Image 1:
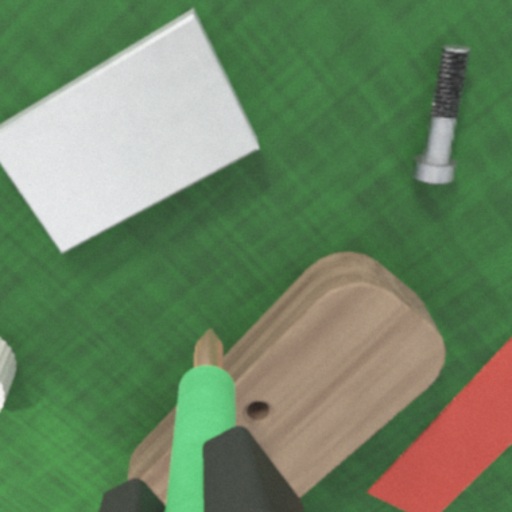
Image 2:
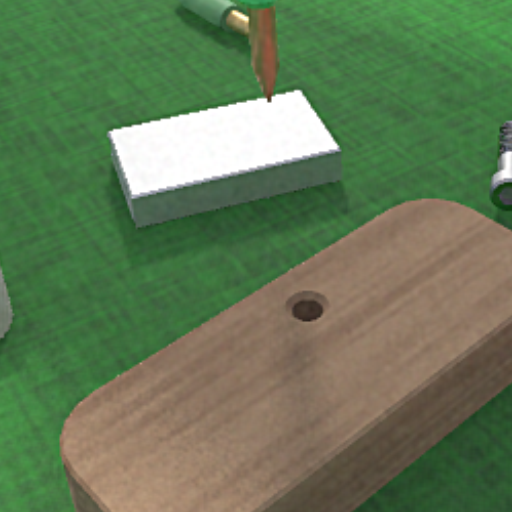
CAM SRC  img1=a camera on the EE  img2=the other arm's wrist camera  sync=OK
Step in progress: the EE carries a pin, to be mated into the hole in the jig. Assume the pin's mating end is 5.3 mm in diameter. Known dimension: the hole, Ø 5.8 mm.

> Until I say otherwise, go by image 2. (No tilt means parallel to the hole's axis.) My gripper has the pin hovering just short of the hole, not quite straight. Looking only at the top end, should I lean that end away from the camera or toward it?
Toward the camera.
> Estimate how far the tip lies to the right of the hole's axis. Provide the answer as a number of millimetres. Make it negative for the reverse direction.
-5.0
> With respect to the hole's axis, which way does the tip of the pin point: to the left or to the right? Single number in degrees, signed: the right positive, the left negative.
1
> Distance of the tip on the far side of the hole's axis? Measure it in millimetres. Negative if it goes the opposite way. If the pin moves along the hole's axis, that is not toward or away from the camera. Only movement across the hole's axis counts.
36.9
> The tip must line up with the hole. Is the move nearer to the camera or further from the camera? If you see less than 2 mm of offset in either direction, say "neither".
Nearer
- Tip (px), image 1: [210, 330]
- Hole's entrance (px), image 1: [258, 413]
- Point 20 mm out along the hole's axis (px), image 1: [263, 464]
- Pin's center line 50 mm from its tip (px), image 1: [202, 486]
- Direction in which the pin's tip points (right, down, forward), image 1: [0.03, -0.51, 0.86]
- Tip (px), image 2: [269, 102]
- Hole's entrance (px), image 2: [307, 305]
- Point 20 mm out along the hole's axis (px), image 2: [303, 219]
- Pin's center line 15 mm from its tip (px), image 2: [263, 33]
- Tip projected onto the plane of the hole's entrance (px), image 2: [274, 186]
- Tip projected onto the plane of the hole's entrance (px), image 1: [209, 284]
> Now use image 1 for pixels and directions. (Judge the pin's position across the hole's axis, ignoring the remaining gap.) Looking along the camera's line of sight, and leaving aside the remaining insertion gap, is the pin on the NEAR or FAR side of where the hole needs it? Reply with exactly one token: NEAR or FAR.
NEAR
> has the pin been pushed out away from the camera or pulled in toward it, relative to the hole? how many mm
pulled in toward the camera, 36.1 mm
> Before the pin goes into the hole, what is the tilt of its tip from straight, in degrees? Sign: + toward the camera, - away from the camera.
-3°
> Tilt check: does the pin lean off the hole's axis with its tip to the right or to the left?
Right
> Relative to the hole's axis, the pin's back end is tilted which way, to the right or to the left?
Left
